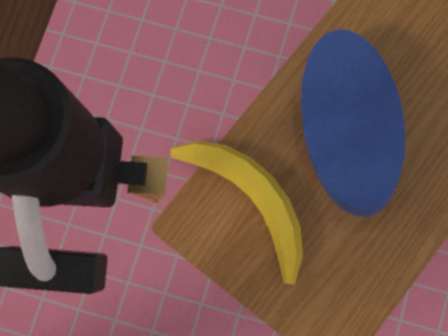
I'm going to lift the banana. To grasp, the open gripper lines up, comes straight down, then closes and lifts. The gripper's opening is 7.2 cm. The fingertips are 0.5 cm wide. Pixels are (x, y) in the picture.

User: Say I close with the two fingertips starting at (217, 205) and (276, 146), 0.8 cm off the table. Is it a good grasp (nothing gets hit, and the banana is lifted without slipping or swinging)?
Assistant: Yes
